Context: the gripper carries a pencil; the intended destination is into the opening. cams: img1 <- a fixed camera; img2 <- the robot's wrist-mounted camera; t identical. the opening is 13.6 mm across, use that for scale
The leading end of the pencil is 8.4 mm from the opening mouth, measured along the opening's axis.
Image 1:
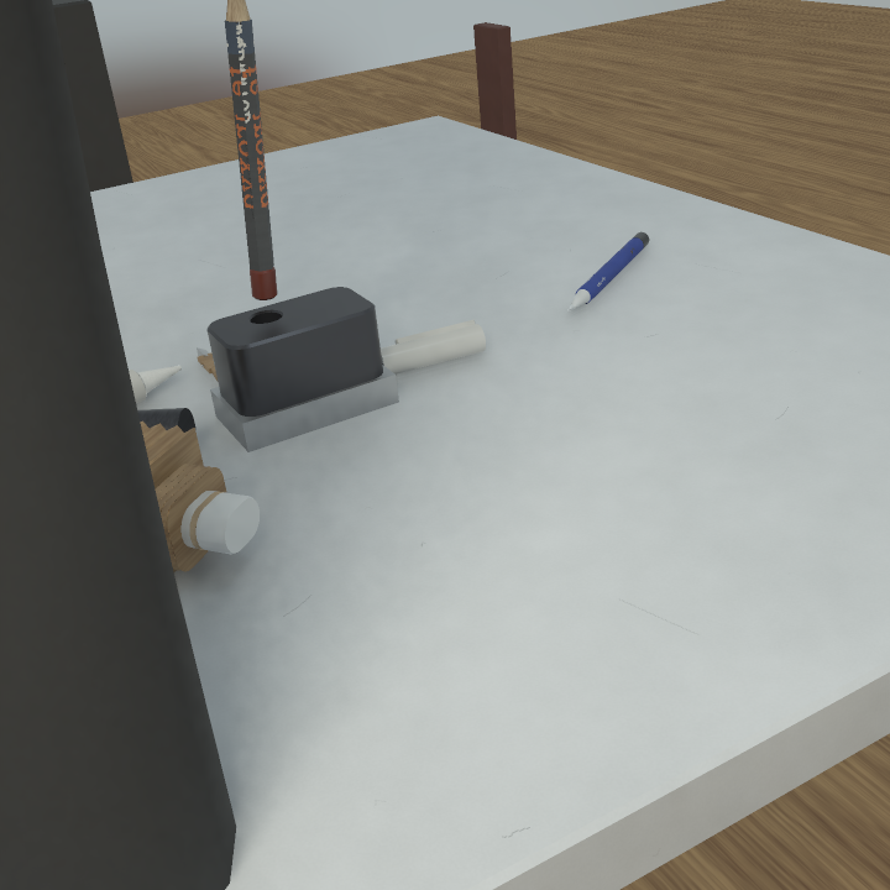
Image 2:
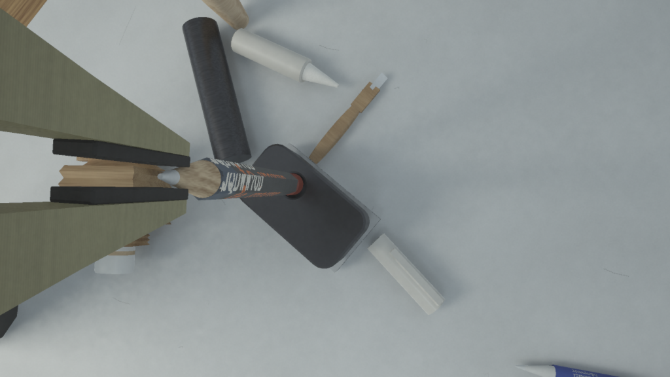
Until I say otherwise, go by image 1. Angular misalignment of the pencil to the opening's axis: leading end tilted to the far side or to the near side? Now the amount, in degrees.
near side, 0.2°
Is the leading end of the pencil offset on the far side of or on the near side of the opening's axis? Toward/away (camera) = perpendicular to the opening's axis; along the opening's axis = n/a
far side
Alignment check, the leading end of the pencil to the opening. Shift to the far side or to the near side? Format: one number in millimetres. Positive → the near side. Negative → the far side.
+2
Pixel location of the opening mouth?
[265, 316]
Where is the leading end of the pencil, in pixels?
[264, 296]
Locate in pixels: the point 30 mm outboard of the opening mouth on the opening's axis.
[253, 250]
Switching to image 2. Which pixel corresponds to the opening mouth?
[292, 185]
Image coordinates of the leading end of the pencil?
[293, 184]
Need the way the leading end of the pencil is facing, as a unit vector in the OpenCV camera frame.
[0.10, 0.00, 0.99]
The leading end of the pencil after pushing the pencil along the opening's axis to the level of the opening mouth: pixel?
[296, 185]
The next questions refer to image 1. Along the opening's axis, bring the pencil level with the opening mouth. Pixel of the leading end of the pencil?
[268, 314]
